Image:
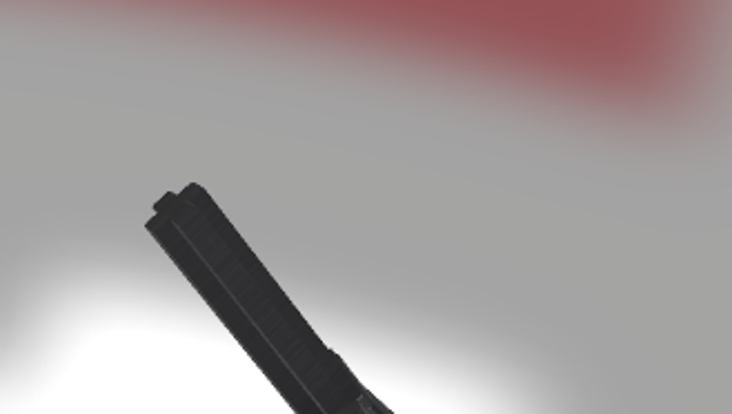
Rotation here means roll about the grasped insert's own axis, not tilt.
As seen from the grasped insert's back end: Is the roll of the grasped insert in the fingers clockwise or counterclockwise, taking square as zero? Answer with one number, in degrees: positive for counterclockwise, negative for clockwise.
-19
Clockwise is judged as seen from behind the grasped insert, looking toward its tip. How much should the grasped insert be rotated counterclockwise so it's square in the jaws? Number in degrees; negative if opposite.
19
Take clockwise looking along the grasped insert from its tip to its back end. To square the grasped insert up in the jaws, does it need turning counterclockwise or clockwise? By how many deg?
Clockwise, 19°
